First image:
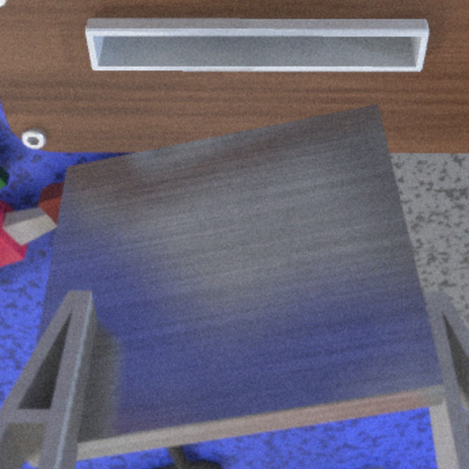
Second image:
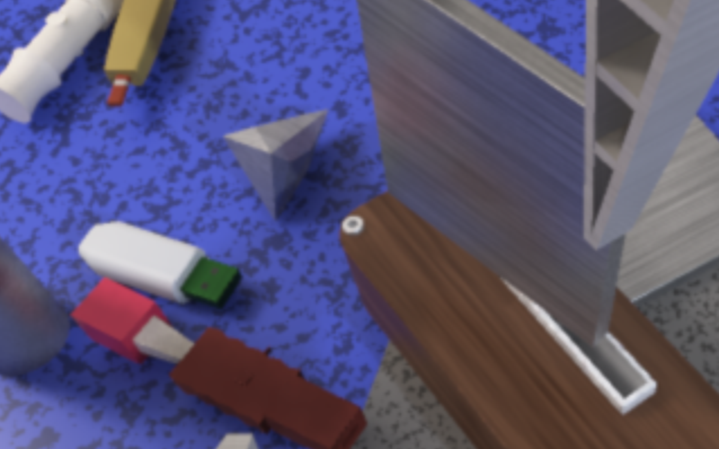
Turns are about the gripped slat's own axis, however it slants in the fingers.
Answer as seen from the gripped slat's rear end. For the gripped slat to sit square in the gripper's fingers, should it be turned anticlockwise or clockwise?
clockwise
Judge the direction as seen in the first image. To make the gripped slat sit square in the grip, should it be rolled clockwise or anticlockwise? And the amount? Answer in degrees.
clockwise, 12°
